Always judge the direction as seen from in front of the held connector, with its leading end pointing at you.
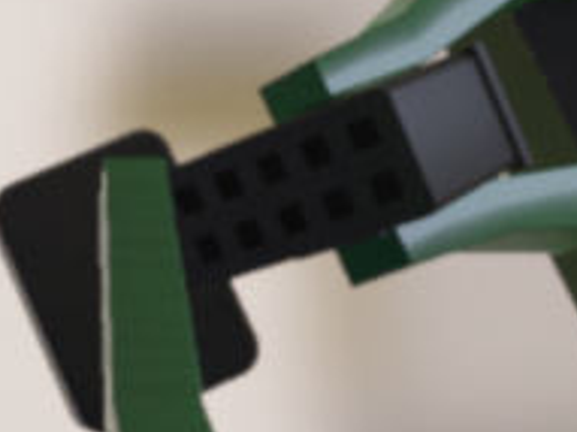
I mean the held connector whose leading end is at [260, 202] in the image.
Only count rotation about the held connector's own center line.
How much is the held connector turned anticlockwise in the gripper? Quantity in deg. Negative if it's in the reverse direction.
-4

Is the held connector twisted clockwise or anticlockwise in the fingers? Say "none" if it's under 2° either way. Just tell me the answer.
clockwise
